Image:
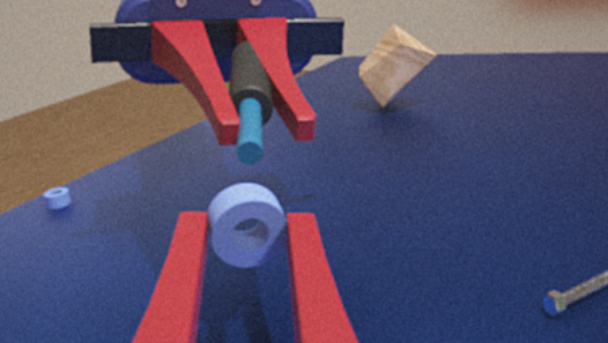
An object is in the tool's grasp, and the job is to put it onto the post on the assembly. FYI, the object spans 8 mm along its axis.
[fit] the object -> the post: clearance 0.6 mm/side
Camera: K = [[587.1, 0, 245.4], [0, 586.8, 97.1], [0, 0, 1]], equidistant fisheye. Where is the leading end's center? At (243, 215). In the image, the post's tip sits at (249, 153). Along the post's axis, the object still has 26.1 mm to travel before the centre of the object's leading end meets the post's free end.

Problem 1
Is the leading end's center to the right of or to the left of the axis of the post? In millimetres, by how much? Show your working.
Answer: Leading end at (243, 215), post at (249, 153)
Gap along the axis ≈ 26.1 mm
Pushed straight on, it lands at (244, 164)
Its miss has a component of 5.2 px left
Scale that way ≈ 3.95 px/mm
Offset = 5.2 / 3.95 = 1.3 mm
=> 1.3 mm left
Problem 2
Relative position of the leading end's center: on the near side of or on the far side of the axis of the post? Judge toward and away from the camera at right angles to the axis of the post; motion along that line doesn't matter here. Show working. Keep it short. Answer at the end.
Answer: Leading end at (243, 215), post at (249, 153)
Gap along the axis ≈ 26.1 mm
Pushed straight on, it lands at (244, 164)
Its miss has a component of 11.5 px to the far side
Scale that way ≈ 3.59 px/mm
Offset = 11.5 / 3.59 = 3.2 mm
=> far side
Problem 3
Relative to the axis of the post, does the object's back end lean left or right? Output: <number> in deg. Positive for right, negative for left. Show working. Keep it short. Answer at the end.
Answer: Leading end at (243, 215)
10 mm back along its center line: (252, 240)
If it were straight, that would be at (242, 240)
The difference has a component of 9.7 px right
At about 5.03 px/mm, that's 9.7 / 5.03 = 1.9 mm
Its back end leans asin(1.9 / 10) = 11° that way, so its leading end points left
=> 11
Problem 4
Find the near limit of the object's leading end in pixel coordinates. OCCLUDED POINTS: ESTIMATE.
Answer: (243, 183)
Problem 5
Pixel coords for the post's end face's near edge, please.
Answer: (250, 141)
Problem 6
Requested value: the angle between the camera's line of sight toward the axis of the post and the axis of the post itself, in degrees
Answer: 24
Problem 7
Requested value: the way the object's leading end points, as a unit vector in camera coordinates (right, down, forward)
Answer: [-0.19, -0.31, 0.93]
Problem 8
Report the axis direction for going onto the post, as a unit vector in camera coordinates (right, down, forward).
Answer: [0.01, -0.31, 0.95]
